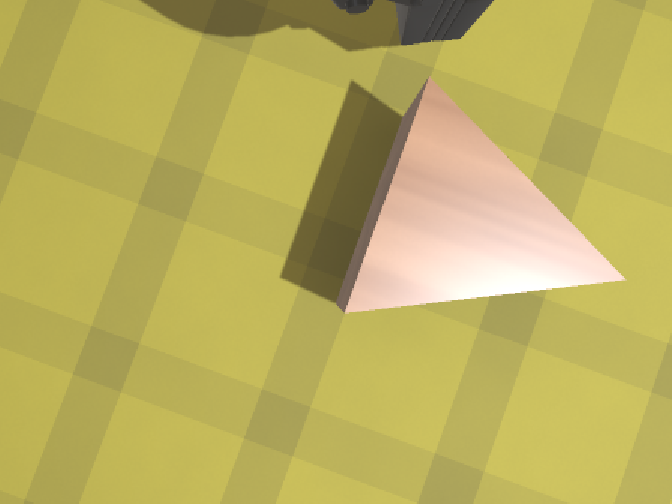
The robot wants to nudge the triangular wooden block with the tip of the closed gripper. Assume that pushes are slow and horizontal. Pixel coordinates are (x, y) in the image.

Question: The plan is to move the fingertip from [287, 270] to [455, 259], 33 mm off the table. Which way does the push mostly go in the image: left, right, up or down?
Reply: right

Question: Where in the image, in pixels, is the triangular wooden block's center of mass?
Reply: [447, 227]

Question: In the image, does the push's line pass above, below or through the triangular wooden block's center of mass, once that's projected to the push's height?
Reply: Below it

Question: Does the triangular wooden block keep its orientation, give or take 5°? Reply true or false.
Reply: false
